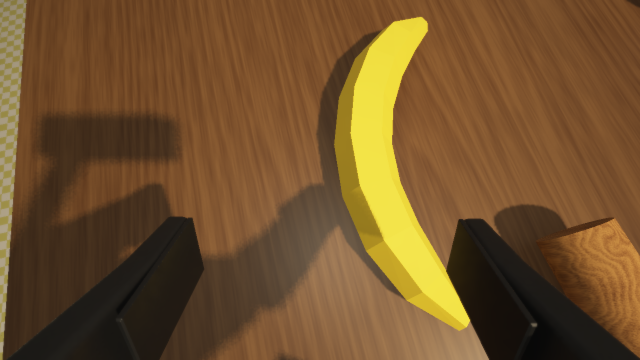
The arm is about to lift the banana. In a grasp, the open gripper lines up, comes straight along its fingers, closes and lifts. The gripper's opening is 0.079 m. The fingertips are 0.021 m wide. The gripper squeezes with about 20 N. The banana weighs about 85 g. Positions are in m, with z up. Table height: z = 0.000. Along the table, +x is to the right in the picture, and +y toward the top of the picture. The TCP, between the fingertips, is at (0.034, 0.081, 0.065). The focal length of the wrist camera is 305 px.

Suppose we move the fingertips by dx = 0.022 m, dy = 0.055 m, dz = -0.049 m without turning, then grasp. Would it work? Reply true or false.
true

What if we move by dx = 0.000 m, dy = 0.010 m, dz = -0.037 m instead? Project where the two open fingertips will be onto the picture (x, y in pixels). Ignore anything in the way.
(234, 230) and (414, 232)

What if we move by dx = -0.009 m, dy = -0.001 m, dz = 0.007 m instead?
(160, 246) and (431, 248)

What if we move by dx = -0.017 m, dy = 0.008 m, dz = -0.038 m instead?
(196, 234) and (375, 236)

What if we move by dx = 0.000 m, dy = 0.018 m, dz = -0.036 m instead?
(235, 210) and (413, 212)

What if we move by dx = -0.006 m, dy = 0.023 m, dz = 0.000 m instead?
(189, 174) and (423, 175)

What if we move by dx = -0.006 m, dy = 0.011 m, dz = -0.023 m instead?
(210, 222) and (410, 223)

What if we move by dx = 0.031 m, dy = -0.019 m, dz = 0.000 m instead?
(297, 310) and (569, 314)
